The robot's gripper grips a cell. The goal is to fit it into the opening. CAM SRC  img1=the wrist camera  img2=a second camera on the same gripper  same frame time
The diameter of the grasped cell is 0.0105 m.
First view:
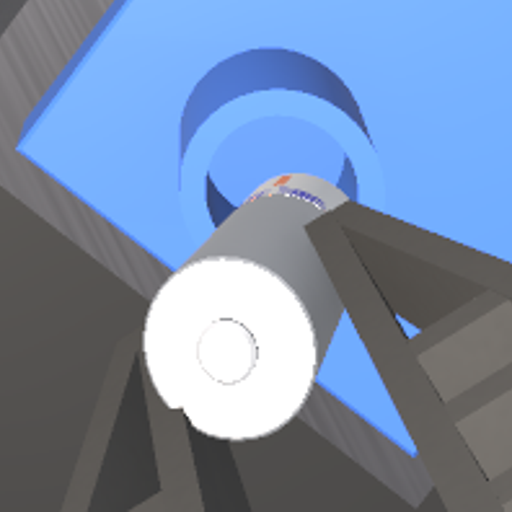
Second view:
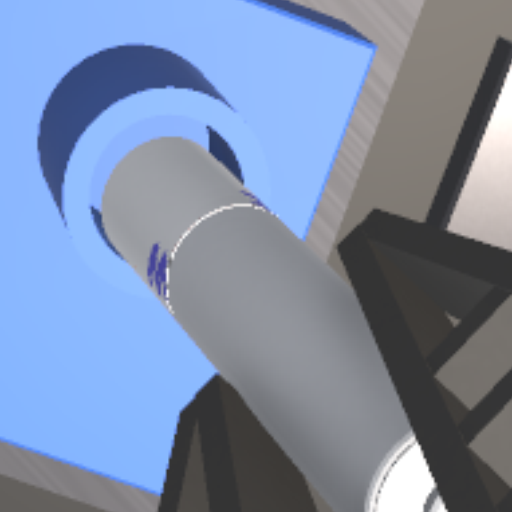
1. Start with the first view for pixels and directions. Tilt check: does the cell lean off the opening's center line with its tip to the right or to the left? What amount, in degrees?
right, 7°

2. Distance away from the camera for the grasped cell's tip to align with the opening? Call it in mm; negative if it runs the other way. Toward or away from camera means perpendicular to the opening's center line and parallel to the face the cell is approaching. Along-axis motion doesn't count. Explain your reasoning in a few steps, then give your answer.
The first view: tip at (301,238), opening at (281,191)
The second view: tip at (161,198), opening at (167,193)
Let g be the gap along the axis, d the offset away from the first view's camera, and s the offset to the right in the first view
s ≈ 0.9 mm
In the first view it looks 3.8 mm out along the axis: 0.29 g + 0.96 d - 0.01 s = 3.8
In the second view it looks 0.0 mm out along the axis: 0.34 g - 0.93 d - 0.12 s = 0.0
Solving: g = 6.1 mm, d = 2.1 mm
Final answer: -2.1

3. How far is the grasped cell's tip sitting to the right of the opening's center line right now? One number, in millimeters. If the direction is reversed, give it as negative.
0.9

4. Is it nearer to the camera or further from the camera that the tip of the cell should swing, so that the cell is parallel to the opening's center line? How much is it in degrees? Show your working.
Tip at (301,238)
30 mm back along its center line: (256,306)
If it were straight, that would be at (329,386)
The difference has a component of 85.1 px nearer to the camera
At about 15.23 px/mm, that's 85.1 / 15.23 = 5.6 mm
Its rear end leans asin(5.6 / 30) = 11° that way, so its tip points further from the camera
Final answer: nearer, 11°
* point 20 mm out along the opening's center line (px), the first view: (295,271)
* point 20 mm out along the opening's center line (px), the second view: (220,276)
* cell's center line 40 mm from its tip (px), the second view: (413,467)
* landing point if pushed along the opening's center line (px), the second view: (146,175)
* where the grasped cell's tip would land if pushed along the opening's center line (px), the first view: (296,215)
